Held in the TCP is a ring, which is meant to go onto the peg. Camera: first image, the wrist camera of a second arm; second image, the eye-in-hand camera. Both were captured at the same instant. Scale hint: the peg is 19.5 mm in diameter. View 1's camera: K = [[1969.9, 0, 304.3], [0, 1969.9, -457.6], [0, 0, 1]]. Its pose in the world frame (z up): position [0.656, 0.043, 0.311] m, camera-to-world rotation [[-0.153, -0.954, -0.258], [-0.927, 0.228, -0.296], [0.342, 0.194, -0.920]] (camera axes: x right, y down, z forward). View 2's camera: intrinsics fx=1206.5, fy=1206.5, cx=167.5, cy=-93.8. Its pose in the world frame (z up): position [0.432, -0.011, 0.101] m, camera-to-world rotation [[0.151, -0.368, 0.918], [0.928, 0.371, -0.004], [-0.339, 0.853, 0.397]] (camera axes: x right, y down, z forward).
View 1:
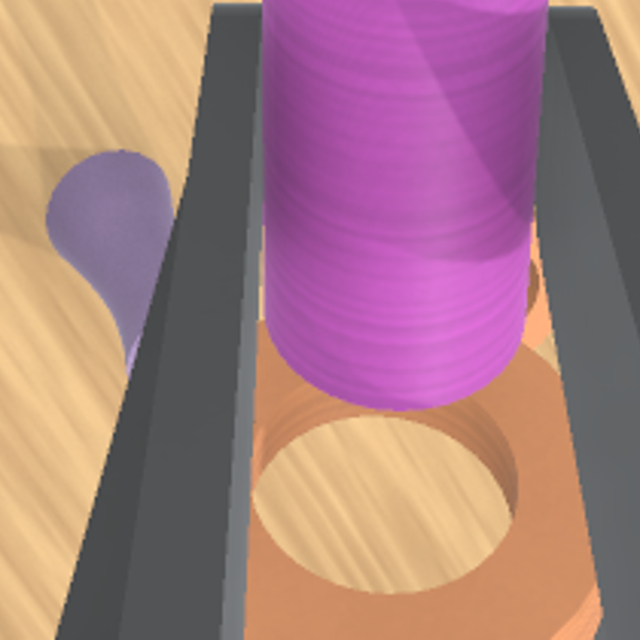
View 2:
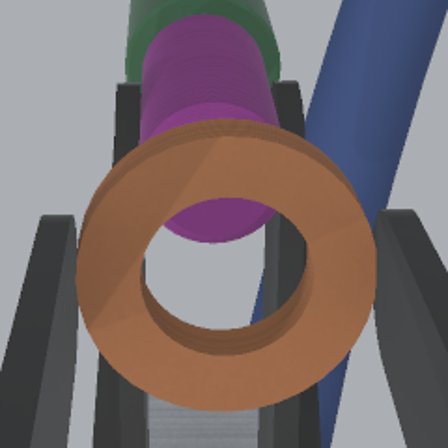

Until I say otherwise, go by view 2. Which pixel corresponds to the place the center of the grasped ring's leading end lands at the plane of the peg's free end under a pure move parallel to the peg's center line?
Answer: (219, 216)

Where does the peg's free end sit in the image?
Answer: (214, 180)

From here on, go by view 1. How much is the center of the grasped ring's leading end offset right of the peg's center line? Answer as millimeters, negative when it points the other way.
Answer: -0.4

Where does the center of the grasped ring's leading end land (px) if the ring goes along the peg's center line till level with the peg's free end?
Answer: (386, 377)

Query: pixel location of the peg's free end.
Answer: (393, 323)

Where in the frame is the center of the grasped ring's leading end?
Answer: (383, 472)

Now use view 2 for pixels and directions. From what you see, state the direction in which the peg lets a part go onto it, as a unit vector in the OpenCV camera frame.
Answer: [-0.01, -0.21, 0.98]

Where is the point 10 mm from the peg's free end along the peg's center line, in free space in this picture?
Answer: (218, 216)

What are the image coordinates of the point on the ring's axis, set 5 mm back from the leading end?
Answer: (226, 275)

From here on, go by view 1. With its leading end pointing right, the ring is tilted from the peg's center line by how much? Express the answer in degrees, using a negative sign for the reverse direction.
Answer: 1

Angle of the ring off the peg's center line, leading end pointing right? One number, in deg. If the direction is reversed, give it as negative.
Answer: 1

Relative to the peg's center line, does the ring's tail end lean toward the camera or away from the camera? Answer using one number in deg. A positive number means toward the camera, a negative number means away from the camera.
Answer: 1

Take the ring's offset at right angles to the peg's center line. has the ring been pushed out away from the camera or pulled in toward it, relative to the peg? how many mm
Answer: pulled in toward the camera, 5.0 mm

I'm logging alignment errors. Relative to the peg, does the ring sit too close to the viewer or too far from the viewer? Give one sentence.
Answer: It sits too close to the viewer.

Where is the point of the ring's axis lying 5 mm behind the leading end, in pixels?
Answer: (380, 519)

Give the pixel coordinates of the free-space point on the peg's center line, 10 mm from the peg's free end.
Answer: (390, 419)

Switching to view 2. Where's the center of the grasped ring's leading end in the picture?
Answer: (223, 254)
